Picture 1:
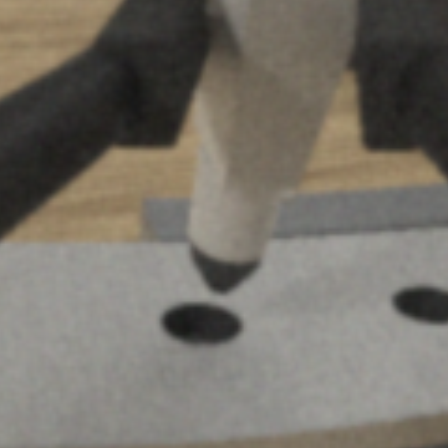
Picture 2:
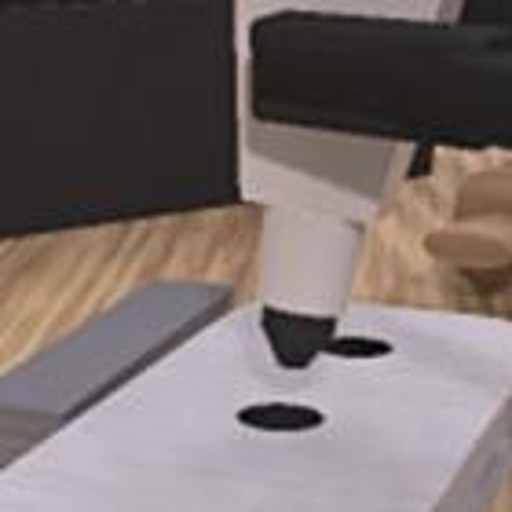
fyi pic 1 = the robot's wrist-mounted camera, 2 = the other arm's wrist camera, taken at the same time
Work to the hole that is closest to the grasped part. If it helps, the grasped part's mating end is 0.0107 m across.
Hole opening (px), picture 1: (201, 323)
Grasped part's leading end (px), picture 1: (220, 286)
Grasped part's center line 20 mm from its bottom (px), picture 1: (240, 173)
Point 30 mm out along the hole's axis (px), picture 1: (214, 147)
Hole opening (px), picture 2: (280, 417)
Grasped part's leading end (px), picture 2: (292, 365)
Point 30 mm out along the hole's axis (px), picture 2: (287, 209)
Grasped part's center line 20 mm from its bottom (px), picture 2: (313, 227)
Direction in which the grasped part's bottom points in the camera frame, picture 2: [-0.11, 0.93, 0.35]
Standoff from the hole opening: 7.2 mm
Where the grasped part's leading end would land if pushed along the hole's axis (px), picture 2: (290, 413)
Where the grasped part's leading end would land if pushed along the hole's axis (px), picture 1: (216, 325)
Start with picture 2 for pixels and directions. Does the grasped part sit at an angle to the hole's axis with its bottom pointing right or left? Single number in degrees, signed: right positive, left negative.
-7
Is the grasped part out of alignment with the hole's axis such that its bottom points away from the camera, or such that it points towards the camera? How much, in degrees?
1 deg towards
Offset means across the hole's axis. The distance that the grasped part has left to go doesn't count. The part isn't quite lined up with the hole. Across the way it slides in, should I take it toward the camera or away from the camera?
toward
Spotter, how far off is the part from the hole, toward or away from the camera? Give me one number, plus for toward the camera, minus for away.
-1.9 mm
